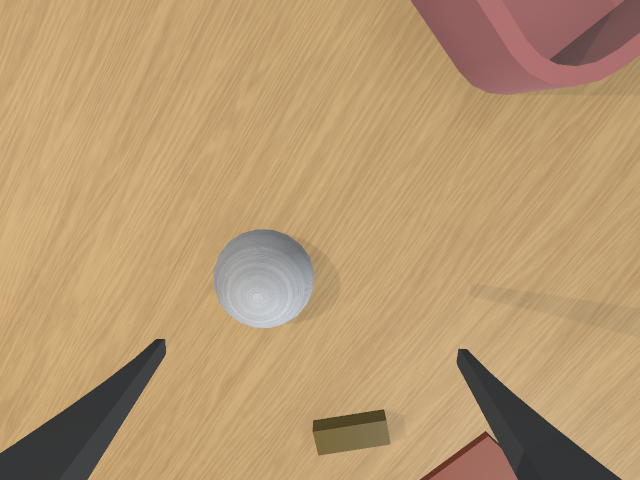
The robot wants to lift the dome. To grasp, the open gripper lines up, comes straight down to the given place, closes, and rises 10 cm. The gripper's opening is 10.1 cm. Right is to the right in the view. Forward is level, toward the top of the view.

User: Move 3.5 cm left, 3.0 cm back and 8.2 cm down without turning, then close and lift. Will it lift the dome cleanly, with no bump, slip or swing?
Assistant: No.

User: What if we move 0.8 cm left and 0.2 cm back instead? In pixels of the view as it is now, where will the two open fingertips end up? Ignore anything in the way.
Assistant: (142, 349) and (432, 359)

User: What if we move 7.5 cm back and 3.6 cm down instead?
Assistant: (209, 444) and (419, 450)

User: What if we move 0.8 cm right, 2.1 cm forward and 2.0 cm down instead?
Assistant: (200, 267) and (466, 276)

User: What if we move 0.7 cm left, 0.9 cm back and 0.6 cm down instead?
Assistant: (154, 358) and (430, 368)

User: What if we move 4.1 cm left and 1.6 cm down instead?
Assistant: (72, 323) and (336, 332)

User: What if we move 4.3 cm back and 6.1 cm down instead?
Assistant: (217, 357) and (411, 363)

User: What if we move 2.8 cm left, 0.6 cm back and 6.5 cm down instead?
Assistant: (157, 287) and (358, 294)
